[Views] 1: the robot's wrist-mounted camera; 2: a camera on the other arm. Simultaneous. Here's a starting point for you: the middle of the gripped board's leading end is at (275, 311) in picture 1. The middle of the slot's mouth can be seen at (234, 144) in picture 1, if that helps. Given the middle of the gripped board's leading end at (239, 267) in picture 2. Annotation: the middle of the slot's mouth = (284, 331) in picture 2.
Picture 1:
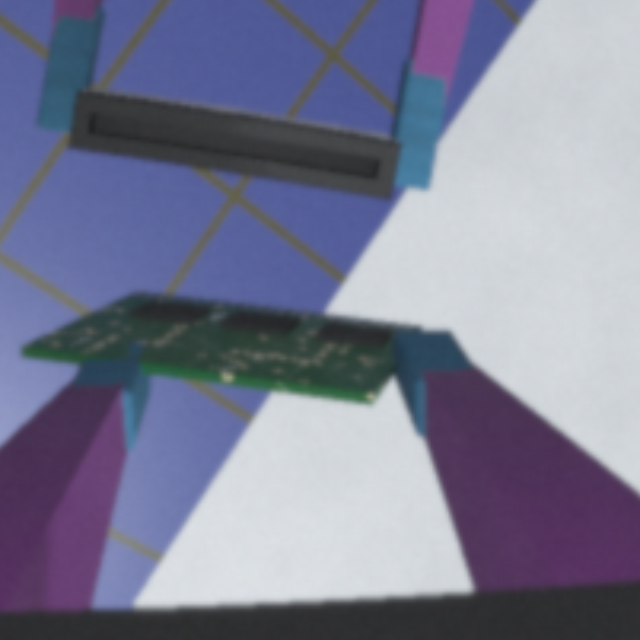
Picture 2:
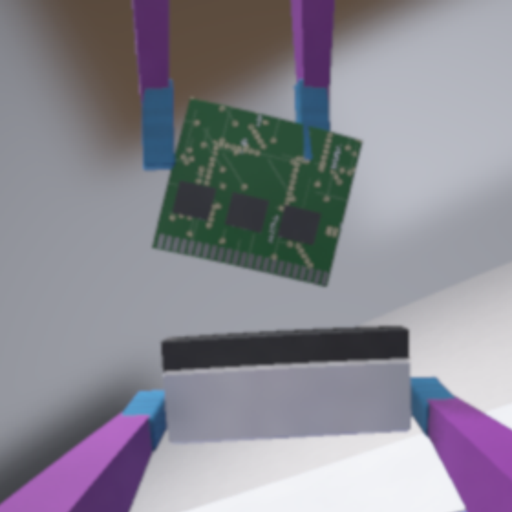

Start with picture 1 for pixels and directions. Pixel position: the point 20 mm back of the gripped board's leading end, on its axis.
(238, 338)
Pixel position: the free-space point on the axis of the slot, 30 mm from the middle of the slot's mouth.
(229, 160)
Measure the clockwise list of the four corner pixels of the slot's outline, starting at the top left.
(91, 112), (380, 158), (376, 179), (88, 133)
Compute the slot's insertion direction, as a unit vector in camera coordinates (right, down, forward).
[-0.07, -0.32, 0.94]
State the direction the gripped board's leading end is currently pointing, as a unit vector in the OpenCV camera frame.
[0.21, -0.29, 0.93]
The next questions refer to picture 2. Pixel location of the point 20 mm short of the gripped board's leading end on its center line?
(257, 193)
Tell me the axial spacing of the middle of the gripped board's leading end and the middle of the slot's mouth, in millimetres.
15.8
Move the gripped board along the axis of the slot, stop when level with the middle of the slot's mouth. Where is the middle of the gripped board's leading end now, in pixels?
(242, 327)
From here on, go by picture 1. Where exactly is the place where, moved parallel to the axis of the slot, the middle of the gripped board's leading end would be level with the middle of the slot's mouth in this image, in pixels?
(274, 291)
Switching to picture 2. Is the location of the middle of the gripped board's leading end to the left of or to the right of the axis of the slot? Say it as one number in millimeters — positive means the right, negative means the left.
-10.1
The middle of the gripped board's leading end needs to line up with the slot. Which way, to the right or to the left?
Right
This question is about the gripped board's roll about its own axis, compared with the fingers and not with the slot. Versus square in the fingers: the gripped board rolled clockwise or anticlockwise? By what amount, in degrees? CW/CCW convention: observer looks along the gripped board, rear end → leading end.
6 deg clockwise
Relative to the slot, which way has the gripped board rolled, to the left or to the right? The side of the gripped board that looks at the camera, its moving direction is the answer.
Right
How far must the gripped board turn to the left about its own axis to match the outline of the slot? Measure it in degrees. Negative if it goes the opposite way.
+6
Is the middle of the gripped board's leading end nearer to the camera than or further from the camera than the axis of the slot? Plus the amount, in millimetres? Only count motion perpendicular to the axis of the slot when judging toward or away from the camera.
24.2 mm further
